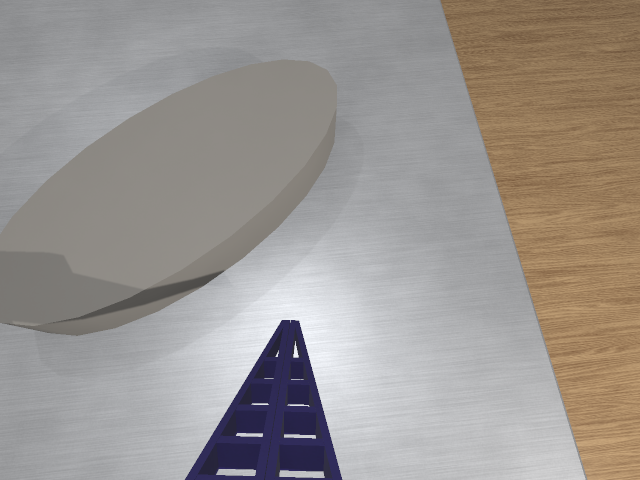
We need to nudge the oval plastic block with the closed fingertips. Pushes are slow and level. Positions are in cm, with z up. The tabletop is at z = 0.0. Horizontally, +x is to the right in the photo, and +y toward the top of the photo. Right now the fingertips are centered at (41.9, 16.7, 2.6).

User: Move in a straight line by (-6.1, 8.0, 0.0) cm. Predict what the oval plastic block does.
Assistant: It slides along with almost no turn.

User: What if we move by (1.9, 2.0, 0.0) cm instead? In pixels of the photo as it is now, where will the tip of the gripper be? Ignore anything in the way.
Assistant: (333, 281)
